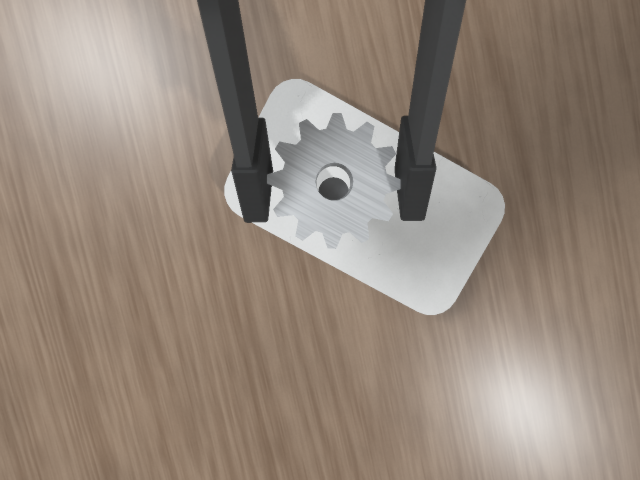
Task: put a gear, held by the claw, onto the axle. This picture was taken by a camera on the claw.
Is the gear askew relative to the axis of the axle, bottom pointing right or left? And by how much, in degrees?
1° left
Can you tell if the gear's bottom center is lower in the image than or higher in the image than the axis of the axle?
Higher
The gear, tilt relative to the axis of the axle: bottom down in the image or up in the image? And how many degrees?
0°
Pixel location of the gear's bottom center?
(333, 183)
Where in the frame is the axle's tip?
(333, 192)
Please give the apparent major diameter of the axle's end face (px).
31
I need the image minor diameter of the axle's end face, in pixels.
31
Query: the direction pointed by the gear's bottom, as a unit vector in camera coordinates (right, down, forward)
[-0.02, -0.09, 1.00]
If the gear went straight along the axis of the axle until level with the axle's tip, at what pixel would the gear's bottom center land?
(333, 183)
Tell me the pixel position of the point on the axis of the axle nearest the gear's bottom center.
(333, 192)
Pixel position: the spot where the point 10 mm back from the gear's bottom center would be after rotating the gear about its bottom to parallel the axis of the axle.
(333, 182)
